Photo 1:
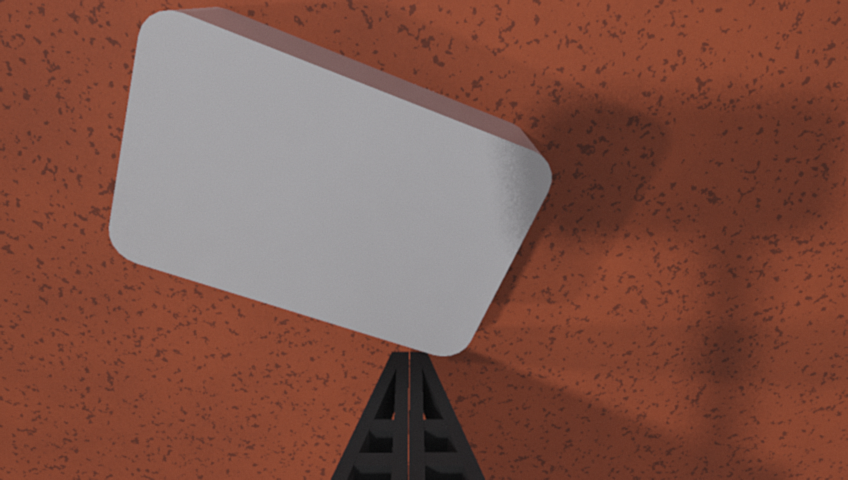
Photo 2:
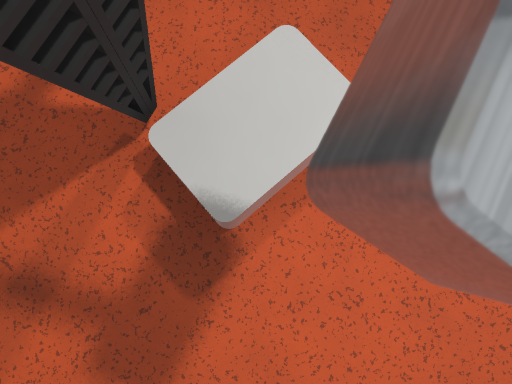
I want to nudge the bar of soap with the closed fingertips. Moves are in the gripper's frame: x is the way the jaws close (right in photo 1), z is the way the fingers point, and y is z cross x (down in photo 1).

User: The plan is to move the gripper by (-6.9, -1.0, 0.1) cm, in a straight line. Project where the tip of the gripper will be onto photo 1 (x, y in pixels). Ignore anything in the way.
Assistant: (156, 335)

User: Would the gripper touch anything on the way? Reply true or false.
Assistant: false

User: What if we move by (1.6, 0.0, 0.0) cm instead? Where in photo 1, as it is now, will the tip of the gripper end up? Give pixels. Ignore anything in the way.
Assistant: (465, 369)
